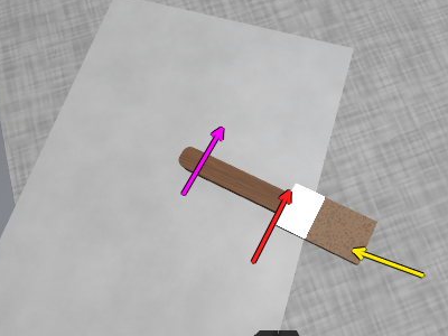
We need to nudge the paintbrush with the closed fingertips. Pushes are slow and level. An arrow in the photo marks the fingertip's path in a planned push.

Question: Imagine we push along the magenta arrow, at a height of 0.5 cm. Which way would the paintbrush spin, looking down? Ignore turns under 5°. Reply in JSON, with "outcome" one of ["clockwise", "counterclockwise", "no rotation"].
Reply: {"outcome": "clockwise"}
